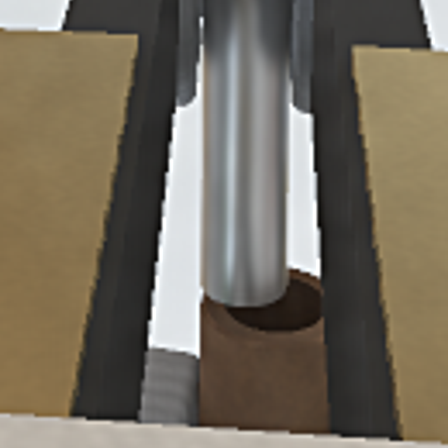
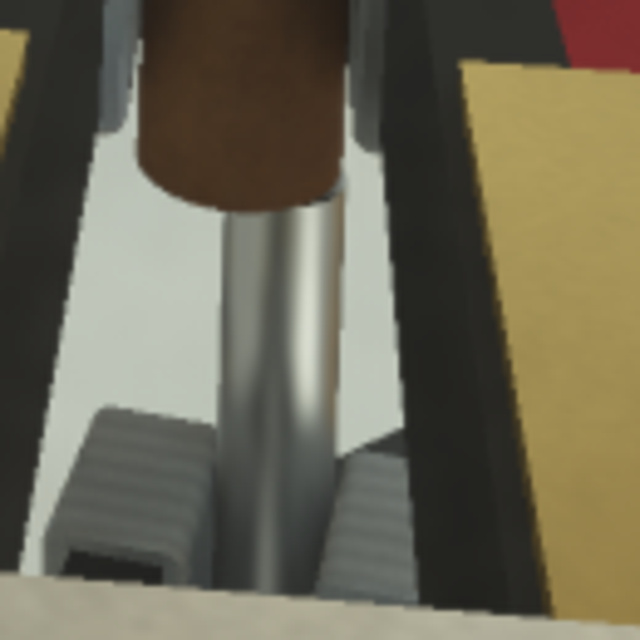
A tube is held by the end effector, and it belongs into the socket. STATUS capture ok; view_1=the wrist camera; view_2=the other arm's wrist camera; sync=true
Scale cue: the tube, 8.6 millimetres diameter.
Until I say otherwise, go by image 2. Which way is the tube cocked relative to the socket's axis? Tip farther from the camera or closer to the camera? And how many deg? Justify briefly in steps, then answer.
Tip at [285, 176]
30 mm back along its center line: [272, 562]
If it were straight, that would be at [268, 562]
The difference has a component of 1.2 px farther from the camera
At about 8.88 px/mm, that's 1.2 / 8.88 = 0.1 mm
Its rear end leans asin(0.1 / 30) = 0° that way
=> 0°
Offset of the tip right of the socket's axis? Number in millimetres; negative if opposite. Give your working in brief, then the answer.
Tip at [285, 176], socket at [239, 164]
Gap along the axis ≈ 1.1 mm
Pushed straight in, it lands at [286, 161]
Its miss has a component of 46.8 px right
Scale that way ≈ 14.28 px/mm
Offset = 46.8 / 14.28 = 3.3 mm
=> 3.3
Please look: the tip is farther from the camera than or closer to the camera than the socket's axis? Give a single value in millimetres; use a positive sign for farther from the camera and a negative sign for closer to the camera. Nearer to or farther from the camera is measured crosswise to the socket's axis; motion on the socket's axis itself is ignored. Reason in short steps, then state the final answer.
Image 2: tip at [285, 176], socket at [239, 164]
Image 1: tip at [243, 282], socket at [274, 302]
Let g be the gap along the axis, d the offset away from image 2's camera, and s the offset to the right in image 2
s ≈ 3.3 mm
In image 2 it looks 0.6 mm out along the axis: 0.89 g - 0.46 d = 0.6
In image 1 it looks 1.6 mm out along the axis: 0.86 g + 0.5 d + 0.07 s = 1.6
Solving: g = 1.1 mm, d = 0.8 mm
=> 0.8
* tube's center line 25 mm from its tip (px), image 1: [246, 37]
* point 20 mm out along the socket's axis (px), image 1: [279, 106]
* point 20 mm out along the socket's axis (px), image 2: [228, 425]
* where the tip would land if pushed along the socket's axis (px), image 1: [243, 293]
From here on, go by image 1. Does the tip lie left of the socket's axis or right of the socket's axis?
left
